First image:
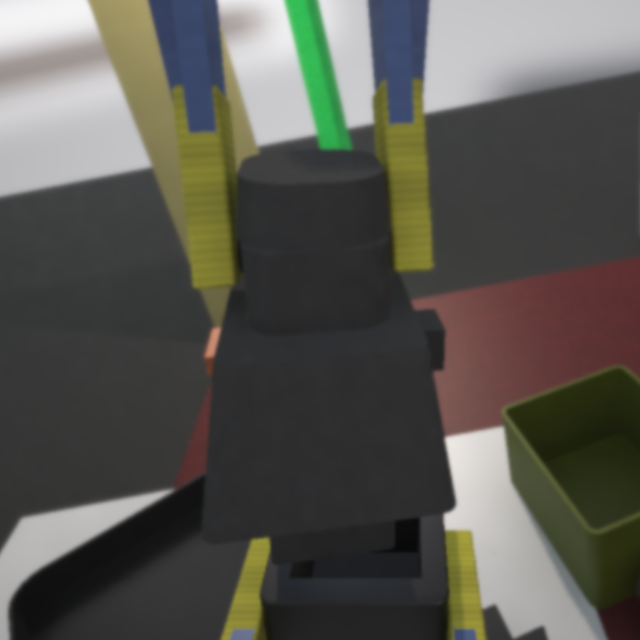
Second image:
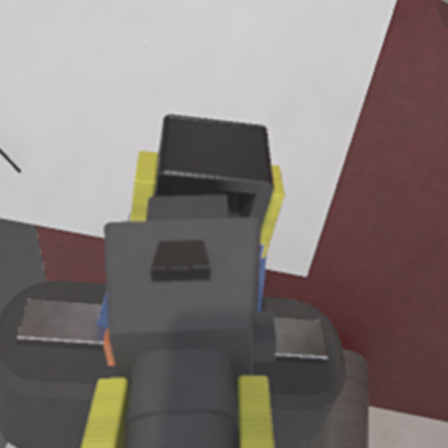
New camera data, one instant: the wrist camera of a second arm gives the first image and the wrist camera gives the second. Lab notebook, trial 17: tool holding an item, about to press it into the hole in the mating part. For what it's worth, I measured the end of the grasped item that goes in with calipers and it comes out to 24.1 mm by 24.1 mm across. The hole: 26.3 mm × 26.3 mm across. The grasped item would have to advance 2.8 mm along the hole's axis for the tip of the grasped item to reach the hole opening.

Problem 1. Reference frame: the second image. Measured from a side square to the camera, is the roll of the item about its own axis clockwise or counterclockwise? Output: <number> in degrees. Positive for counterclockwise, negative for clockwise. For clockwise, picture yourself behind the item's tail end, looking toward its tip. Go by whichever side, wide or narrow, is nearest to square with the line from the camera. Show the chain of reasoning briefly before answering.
Across its tip, its midline runs from (153,222) to (225,220)
Square to the camera, that would run from (153,220) to (225,221)
So it's rolled about 4° counterclockwise
=> 4
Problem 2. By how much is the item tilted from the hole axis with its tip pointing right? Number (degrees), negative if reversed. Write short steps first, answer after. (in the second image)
Tip at (189,221)
50 mm back along its center line: (185,373)
If it were straight, that would be at (183,377)
The difference has a component of 2.1 px right
At about 4.04 px/mm, that's 2.1 / 4.04 = 0.5 mm
Its tail end leans asin(0.5 / 50) = 1° that way, so its tip points left
=> -1
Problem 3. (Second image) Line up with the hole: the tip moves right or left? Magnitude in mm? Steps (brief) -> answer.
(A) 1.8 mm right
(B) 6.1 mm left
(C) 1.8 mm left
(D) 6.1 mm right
Tip at (189,221), hole at (208,217)
Gap along the axis ≈ 2.8 mm
Pushed straight in, it lands at (189,214)
Its miss has a component of 19.0 px left
Scale that way ≈ 3.09 px/mm
Offset = 19.0 / 3.09 = 6.1 mm
=> D
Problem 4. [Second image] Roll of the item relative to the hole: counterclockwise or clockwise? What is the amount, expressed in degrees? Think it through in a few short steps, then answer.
Across its tip, its midline runs from (153,222) to (225,220)
Matched to the hole, that would run from (153,218) to (224,224)
So it's rolled about 10° counterclockwise
=> counterclockwise, 10°
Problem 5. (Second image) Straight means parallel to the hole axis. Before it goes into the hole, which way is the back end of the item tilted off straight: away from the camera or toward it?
The back end is tilted 2° toward the camera.
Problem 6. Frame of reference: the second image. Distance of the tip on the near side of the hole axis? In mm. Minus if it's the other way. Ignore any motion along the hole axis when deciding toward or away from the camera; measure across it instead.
1.2
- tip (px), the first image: (331,513)
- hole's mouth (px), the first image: (360,523)
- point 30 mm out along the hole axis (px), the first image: (355,413)
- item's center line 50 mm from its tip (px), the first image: (319,305)
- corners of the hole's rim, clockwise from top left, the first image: (309,478), (419,478), (422,578), (289,578)
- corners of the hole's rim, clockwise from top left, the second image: (172,185), (256,193), (240,246), (163,239)
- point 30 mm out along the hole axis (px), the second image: (208,299)
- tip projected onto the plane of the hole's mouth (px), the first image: (331,522)
